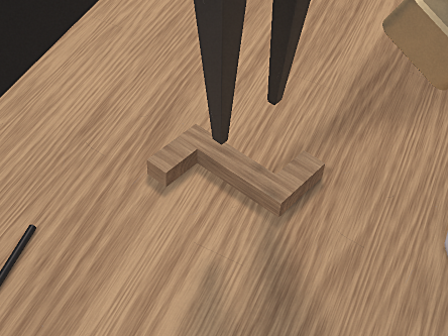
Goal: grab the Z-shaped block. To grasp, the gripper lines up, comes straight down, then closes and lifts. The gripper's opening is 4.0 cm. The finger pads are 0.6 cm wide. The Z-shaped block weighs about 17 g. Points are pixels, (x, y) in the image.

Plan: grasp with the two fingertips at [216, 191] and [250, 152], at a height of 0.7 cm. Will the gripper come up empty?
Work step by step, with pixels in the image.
Way in: clear.
The fingers overlap it by 0.6 cm from their tips.
Width at the pads: 1.6 cm
Once gripped, the pads press on it about 10° from head-on.
Weight: about 17 g
Center of mass: [235, 168], 0.1 cm horizontally from the middle of where it's gripped
The pads can hold that.
Answer: No.
